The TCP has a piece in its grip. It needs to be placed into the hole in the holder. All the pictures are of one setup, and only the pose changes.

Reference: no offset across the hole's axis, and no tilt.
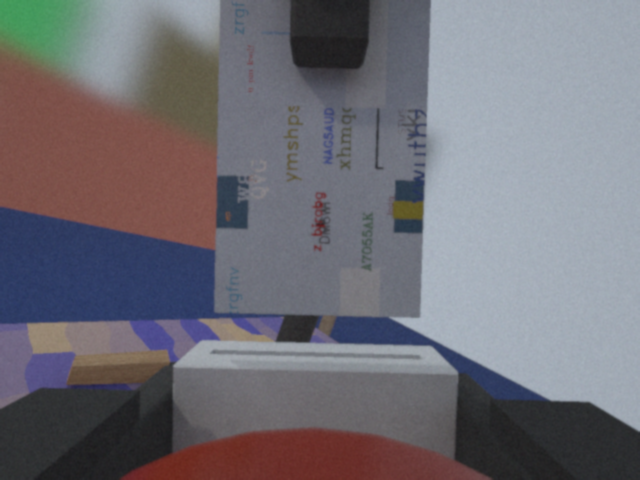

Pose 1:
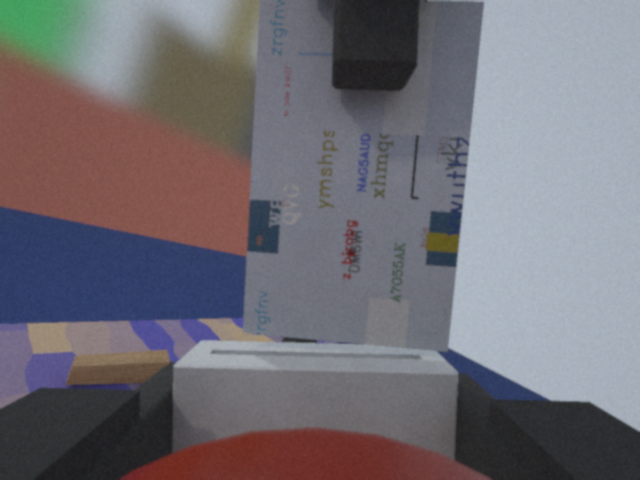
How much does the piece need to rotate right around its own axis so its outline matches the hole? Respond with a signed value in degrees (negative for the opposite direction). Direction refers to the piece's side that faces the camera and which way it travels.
3.3

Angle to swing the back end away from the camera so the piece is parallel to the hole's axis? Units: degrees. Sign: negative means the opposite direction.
2.4

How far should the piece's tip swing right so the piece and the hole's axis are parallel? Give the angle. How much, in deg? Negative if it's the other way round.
2.6

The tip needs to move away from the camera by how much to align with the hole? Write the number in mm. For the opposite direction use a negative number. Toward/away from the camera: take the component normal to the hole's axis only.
-0.6
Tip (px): (343, 341)
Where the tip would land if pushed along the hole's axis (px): (342, 354)

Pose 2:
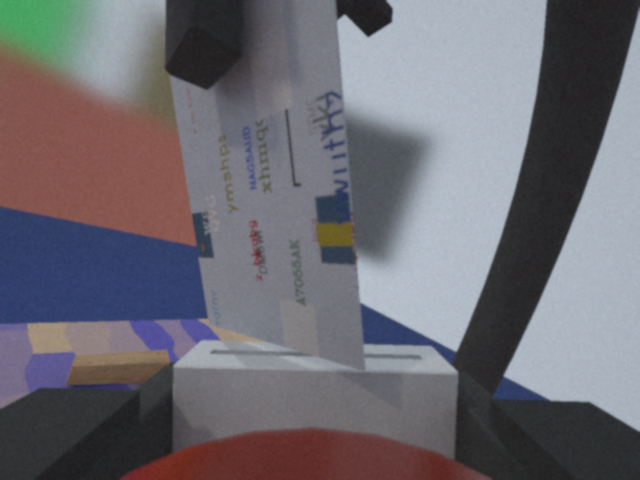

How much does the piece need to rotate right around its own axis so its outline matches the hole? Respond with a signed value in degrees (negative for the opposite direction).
34.3

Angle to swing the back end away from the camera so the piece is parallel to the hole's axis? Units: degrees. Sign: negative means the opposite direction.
5.4

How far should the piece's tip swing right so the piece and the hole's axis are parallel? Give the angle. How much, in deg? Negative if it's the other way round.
-7.6
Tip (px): (270, 342)
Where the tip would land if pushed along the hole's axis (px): (269, 353)
